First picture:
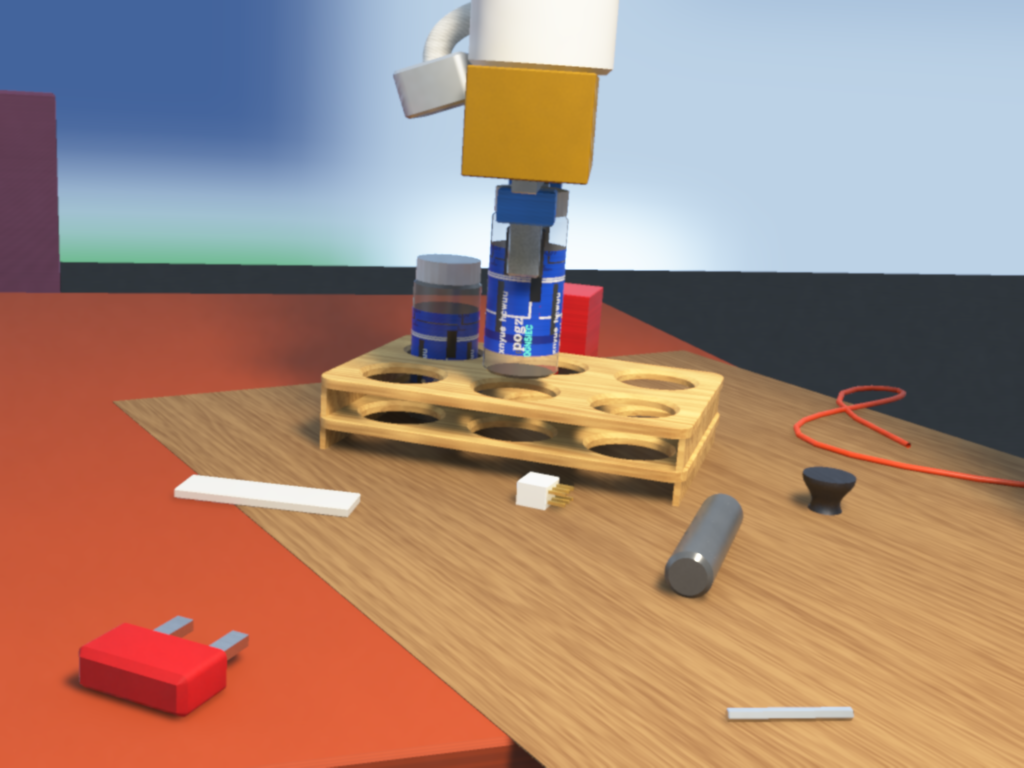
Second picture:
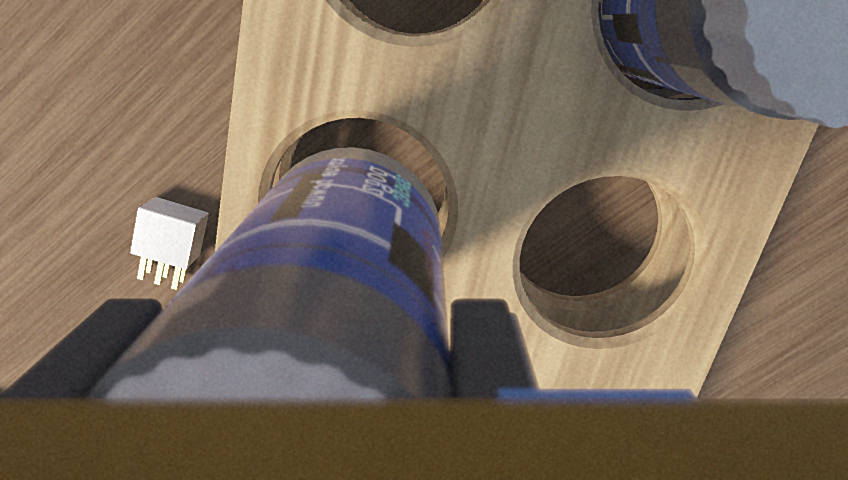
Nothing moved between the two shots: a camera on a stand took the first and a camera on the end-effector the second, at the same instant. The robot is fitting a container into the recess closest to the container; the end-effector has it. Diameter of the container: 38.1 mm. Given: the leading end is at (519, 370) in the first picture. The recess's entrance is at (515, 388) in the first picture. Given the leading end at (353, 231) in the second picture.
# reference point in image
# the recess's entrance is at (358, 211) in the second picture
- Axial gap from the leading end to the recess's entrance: 9.5 mm
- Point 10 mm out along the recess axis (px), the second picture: (353, 224)

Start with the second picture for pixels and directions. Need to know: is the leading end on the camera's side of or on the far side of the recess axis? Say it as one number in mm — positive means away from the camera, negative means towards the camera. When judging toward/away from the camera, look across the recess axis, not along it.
1.7
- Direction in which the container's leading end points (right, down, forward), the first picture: [-0.06, 0.97, 0.24]
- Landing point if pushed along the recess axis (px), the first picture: (518, 388)

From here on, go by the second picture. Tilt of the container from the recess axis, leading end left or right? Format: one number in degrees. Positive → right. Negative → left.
0

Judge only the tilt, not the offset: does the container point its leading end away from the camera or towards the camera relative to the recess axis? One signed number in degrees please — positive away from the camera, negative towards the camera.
0
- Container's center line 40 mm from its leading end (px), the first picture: (525, 293)
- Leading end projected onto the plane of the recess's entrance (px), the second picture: (358, 217)
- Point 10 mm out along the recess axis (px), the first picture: (516, 369)
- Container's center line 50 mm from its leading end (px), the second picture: (313, 351)

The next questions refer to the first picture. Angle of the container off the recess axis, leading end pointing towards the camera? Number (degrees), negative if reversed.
0
